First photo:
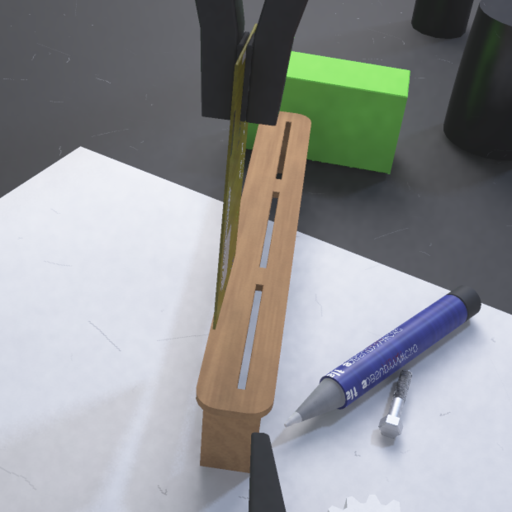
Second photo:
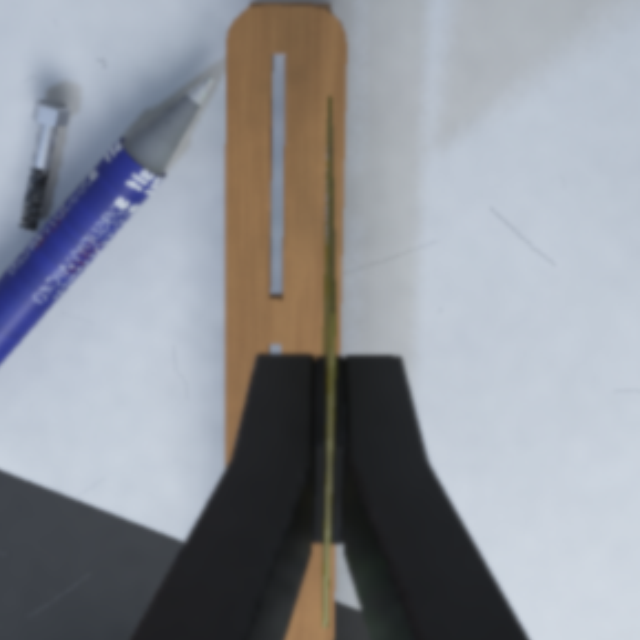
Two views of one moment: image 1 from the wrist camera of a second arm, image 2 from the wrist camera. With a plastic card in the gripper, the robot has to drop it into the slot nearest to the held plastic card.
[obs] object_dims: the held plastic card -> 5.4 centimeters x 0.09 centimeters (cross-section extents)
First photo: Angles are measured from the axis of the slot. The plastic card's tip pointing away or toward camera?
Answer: toward

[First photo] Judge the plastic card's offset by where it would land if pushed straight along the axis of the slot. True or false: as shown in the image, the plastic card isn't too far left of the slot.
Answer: False

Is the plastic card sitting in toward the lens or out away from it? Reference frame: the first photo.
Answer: out
